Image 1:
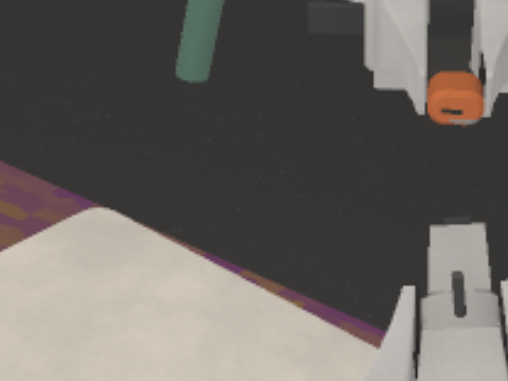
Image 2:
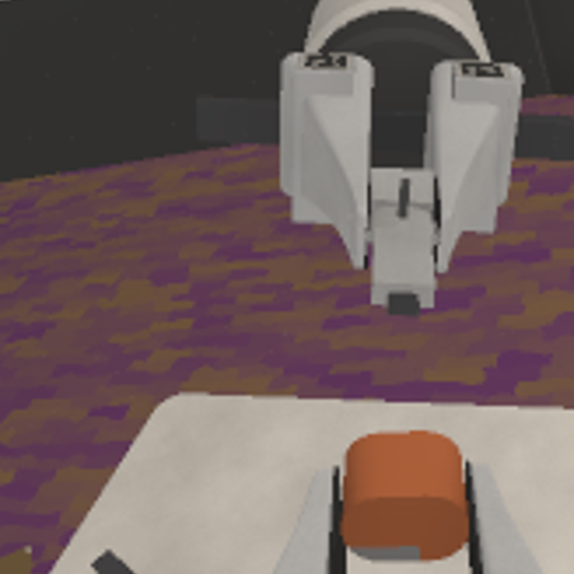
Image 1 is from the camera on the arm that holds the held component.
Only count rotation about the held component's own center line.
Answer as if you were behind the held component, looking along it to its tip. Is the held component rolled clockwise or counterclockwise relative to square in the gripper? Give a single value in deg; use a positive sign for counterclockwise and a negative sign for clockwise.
0

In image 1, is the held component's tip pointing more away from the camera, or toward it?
away
